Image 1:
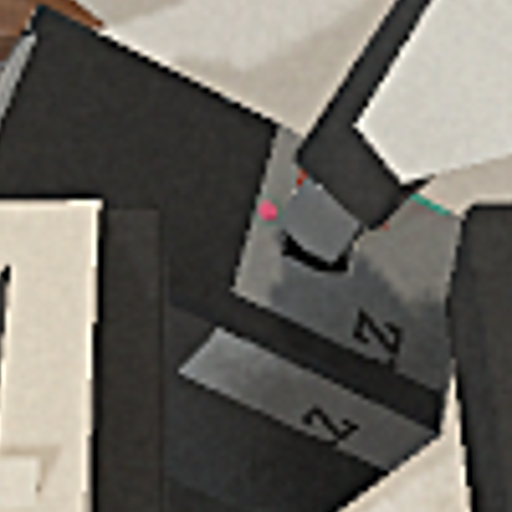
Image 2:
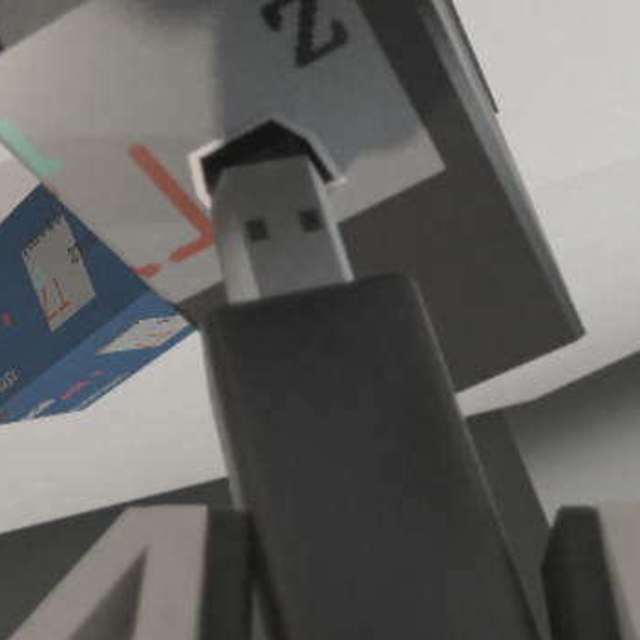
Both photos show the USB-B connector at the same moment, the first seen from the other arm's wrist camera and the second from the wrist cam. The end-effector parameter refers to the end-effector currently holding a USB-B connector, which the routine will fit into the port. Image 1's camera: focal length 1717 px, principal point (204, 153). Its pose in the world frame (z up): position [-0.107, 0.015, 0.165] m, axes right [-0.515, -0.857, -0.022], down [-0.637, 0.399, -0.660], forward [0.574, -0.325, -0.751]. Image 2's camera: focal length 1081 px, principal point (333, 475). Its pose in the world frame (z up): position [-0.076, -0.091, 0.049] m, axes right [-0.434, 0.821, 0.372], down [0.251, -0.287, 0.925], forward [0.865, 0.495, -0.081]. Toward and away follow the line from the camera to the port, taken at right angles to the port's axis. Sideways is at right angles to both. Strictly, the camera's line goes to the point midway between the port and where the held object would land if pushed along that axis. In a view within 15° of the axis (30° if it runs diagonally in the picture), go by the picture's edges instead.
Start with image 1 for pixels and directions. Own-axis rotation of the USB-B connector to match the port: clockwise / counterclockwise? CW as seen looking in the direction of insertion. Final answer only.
counterclockwise
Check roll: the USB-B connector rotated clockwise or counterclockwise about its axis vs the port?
clockwise
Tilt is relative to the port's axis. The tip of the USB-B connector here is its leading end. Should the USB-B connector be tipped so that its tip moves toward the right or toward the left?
Its tip should move toward the left.
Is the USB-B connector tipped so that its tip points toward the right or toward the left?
Its tip points toward the right.
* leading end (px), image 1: (321, 226)
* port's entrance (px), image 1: (320, 239)
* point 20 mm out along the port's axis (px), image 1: (416, 140)
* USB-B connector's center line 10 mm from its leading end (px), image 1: (358, 175)
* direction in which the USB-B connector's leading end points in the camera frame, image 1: [-0.33, 0.56, 0.76]
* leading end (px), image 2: (265, 196)
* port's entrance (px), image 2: (260, 172)
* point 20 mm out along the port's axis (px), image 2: (316, 401)
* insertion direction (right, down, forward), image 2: [-0.20, -0.84, 0.51]
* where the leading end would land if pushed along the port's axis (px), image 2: (262, 181)
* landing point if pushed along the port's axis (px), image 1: (314, 233)
